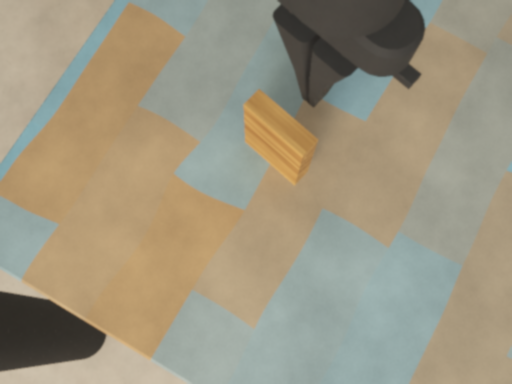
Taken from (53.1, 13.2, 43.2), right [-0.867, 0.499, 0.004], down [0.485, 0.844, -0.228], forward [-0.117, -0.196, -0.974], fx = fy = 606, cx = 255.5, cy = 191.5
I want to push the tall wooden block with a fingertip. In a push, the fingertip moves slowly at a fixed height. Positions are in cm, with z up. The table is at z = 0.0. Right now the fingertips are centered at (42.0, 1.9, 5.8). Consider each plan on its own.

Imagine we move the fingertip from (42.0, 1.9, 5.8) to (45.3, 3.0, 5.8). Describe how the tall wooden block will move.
It starts to tip over.

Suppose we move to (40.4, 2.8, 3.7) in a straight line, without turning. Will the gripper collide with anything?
No

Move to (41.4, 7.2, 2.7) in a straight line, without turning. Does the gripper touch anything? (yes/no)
no
